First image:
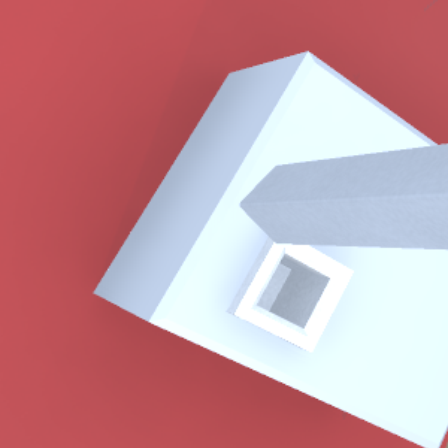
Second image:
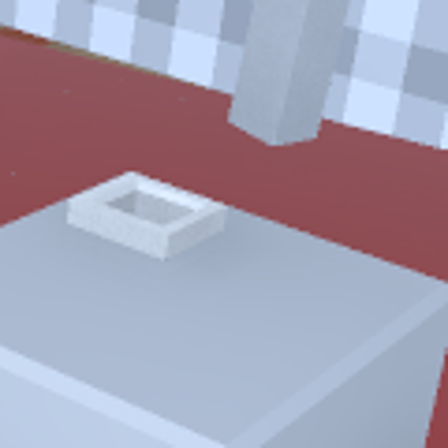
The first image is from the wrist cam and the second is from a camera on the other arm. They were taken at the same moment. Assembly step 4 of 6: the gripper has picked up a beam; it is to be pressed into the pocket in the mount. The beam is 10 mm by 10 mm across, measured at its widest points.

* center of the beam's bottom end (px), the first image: (277, 204)
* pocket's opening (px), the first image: (296, 291)
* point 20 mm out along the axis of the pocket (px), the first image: (344, 304)
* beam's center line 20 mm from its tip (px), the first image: (335, 201)
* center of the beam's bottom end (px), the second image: (272, 129)
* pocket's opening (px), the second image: (149, 202)
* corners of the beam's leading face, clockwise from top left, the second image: (225, 120), (271, 112), (318, 137), (273, 146)
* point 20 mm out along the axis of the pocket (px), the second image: (168, 75)
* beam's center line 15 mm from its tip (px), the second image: (293, 36)
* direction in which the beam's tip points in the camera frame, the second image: [-0.14, 0.90, 0.40]
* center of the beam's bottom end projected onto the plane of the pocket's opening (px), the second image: (260, 197)
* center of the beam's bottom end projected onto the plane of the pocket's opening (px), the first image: (253, 202)
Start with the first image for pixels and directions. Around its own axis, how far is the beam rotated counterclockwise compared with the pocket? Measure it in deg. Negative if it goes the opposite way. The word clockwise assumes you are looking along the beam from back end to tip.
-15
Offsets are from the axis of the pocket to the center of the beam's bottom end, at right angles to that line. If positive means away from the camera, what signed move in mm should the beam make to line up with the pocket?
+11.8 mm
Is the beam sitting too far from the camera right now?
No
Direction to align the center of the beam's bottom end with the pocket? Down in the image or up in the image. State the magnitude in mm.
14.7 mm down
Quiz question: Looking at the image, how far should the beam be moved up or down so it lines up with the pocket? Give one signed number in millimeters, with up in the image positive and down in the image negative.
-14.7 mm
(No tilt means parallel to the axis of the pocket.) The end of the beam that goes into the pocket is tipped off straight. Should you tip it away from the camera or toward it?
away
